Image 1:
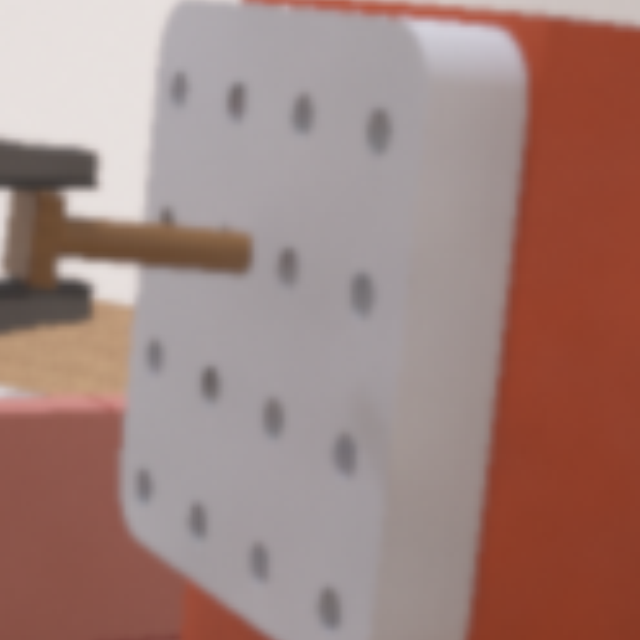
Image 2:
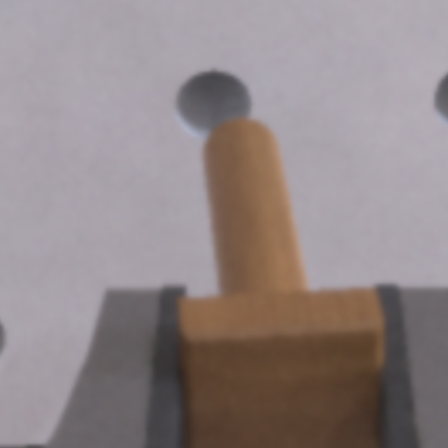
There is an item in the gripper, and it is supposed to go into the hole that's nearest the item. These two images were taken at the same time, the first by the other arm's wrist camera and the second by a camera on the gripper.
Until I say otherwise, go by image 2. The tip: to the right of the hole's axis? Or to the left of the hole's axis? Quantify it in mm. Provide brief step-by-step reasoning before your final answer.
Tip at (241, 153), hole at (213, 105)
Gap along the axis ≈ 7.8 mm
Pushed straight in, it lands at (238, 110)
Its miss has a component of 25.0 px to the right
Scale that way ≈ 11.22 px/mm
Offset = 25.0 / 11.22 = 2.2 mm
So: 2.2 mm right

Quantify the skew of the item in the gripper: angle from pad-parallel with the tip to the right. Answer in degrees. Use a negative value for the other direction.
-6

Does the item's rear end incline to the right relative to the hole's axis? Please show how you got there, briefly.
Tip at (241, 153)
30 mm back along its center line: (275, 364)
If it were straight, that would be at (253, 371)
The difference has a component of 22.9 px to the right
At about 14.55 px/mm, that's 22.9 / 14.55 = 1.6 mm
Its rear end leans asin(1.6 / 30) = 3° that way, so its tip points to the left
So: yes

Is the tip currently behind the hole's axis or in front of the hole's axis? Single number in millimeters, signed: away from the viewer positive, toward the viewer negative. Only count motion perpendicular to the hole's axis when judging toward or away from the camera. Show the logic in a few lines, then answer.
Image 2: tip at (241, 153), hole at (213, 105)
Image 1: tip at (244, 253), hole at (287, 269)
Let g be the gap along the axis, d the offset away from image 2's camera, and s the offset to the right in image 2
s ≈ 2.2 mm
In image 2 it looks 4.1 mm out along the axis: 0.46 g + 0.89 d - 0.01 s = 4.1
In image 1 it looks 6.5 mm out along the axis: 0.89 g - 0.46 d - 0.06 s = 6.5
Solving: g = 7.8 mm, d = 0.6 mm
So: 0.6
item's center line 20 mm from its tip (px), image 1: (119, 242)
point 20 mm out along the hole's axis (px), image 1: (166, 265)
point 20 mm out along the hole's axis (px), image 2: (216, 226)
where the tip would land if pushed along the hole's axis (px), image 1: (290, 255)

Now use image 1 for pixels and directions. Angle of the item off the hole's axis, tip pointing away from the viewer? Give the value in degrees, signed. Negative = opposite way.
0
